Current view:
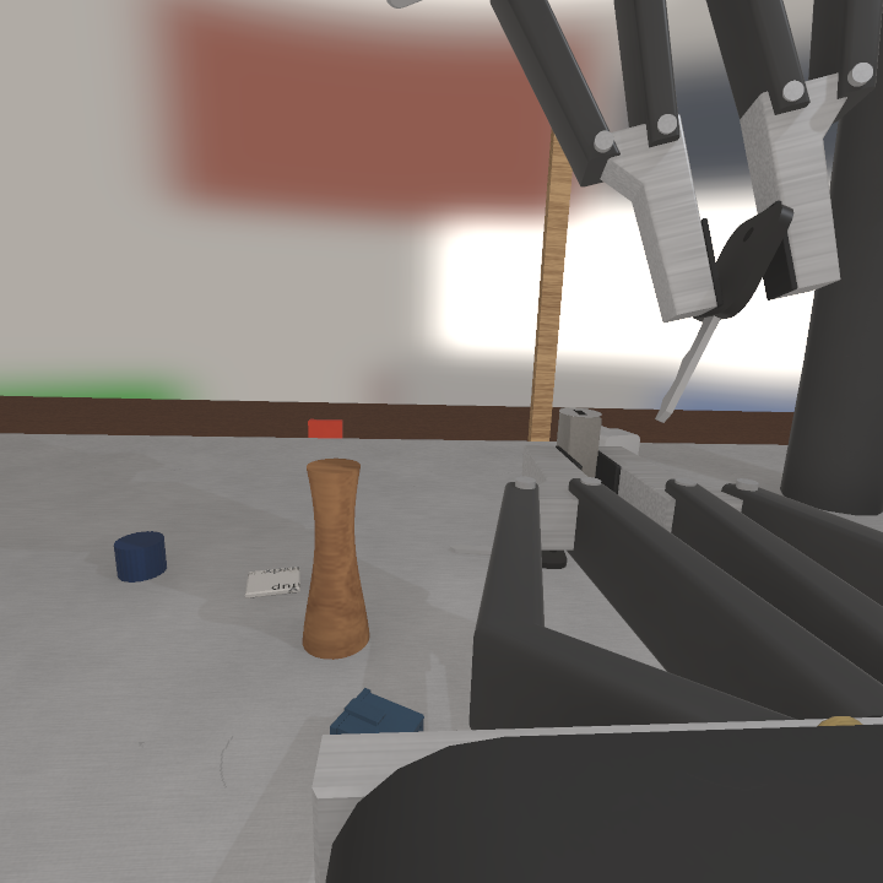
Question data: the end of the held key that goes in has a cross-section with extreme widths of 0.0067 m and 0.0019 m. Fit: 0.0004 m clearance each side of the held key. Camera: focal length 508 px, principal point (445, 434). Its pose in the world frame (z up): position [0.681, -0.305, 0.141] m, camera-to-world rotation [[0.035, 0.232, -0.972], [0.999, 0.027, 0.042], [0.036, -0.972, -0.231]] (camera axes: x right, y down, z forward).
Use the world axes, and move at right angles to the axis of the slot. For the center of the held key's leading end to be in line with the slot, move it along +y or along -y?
-y
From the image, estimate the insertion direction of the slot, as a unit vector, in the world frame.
[-0.03, 0.00, -1.00]
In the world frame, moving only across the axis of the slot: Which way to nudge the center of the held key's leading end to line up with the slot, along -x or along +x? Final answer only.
-x
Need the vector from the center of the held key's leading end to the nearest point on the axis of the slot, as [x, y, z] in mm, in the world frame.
[-18.5, -16.0, 0.6]
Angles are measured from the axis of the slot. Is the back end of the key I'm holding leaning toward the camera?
No.
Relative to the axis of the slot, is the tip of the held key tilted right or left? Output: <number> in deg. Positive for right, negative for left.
-18
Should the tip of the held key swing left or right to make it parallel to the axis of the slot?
Right
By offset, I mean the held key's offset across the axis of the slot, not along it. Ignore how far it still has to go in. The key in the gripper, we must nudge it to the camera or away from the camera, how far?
Away from the camera, 11.3 mm.
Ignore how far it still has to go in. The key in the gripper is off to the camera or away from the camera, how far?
To the camera, 11.3 mm.
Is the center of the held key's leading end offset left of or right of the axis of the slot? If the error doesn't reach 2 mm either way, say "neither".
Right
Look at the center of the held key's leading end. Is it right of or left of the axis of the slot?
Right
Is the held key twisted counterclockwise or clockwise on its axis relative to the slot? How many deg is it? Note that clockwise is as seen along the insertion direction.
Clockwise, 8 degrees
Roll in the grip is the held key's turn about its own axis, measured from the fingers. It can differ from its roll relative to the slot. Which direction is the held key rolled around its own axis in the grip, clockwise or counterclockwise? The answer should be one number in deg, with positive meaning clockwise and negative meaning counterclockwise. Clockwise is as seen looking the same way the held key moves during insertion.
-1
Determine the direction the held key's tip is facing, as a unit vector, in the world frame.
[0.04, -0.37, -0.93]
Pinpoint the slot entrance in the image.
(580, 412)
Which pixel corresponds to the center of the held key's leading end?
(659, 421)
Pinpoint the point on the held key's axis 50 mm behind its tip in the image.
(750, 243)
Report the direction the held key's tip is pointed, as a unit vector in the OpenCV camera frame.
[-0.40, 0.90, 0.16]
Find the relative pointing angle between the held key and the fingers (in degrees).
36 degrees
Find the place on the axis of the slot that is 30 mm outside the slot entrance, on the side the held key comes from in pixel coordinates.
(590, 311)
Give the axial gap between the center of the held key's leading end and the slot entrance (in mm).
2.2 mm
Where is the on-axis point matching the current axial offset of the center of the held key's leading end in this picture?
(581, 405)
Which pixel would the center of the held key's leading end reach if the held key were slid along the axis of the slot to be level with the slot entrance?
(658, 429)
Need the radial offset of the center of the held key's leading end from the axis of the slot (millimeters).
24.5 mm
